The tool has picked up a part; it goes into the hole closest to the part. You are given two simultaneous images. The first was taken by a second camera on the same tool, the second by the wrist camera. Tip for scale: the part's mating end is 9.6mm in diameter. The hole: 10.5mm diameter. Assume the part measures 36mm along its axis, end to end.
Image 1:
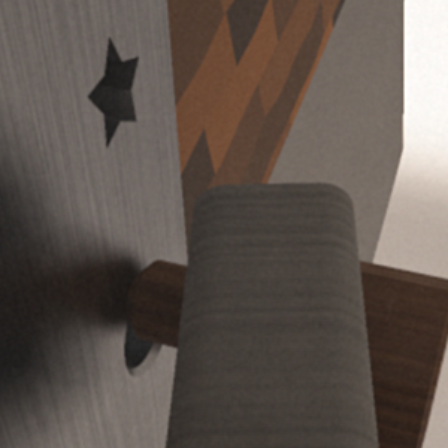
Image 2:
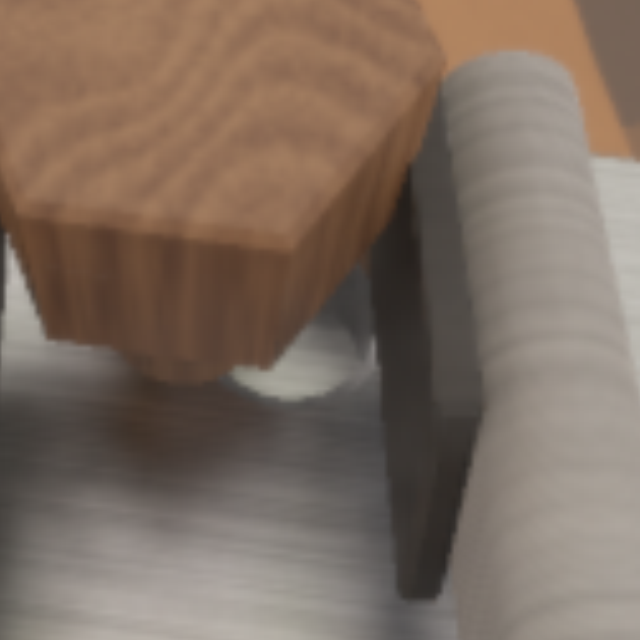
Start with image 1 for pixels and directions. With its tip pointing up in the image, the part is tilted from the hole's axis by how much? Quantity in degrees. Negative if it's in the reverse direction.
0
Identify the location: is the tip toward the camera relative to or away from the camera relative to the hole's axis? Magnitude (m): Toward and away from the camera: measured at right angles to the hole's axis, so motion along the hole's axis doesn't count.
0.0051 m toward
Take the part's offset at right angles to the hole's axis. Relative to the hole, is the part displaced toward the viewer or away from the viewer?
Toward the viewer
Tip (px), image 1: (138, 296)
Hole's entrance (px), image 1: (147, 329)
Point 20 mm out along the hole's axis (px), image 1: (301, 366)
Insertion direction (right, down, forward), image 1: [-0.95, -0.22, 0.22]
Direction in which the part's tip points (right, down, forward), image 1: [-0.95, -0.22, 0.22]
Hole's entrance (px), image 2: (290, 307)
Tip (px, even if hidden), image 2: (185, 313)
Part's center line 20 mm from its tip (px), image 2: (186, 177)
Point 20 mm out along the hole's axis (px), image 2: (313, 171)
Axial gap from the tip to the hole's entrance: 0.0001 m
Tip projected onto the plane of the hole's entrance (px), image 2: (185, 314)
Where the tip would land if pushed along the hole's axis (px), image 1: (137, 296)
